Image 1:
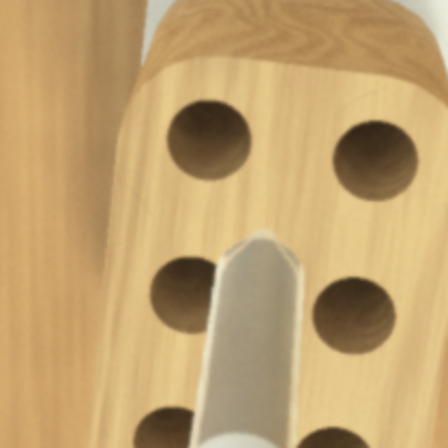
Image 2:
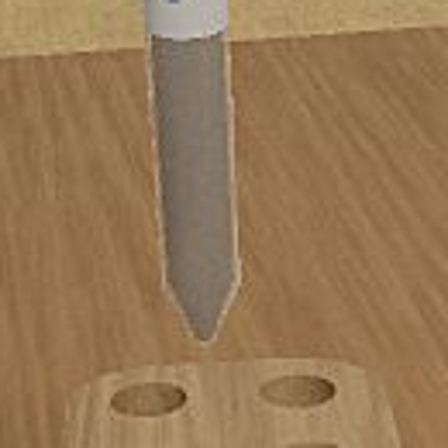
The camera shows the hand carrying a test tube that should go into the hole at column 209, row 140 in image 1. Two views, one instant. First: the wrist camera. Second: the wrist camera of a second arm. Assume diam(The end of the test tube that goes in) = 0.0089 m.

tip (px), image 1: [263, 237]
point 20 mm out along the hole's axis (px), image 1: [196, 204]
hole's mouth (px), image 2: [148, 399]
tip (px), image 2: [204, 342]
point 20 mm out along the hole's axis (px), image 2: [138, 248]
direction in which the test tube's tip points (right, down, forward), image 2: [0.02, 0.82, 0.58]
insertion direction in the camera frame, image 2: [0.02, 0.89, 0.46]
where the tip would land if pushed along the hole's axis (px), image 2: [208, 419]
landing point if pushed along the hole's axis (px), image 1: [266, 203]
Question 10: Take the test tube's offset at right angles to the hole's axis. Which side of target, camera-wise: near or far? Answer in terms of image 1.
Far.
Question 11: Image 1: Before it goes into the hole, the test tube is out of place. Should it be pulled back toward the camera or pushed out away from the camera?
Pulled back
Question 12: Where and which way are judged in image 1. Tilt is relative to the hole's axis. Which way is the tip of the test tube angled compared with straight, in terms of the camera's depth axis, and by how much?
Toward the camera, 8°
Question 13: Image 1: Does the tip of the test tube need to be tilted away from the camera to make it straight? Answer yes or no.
yes
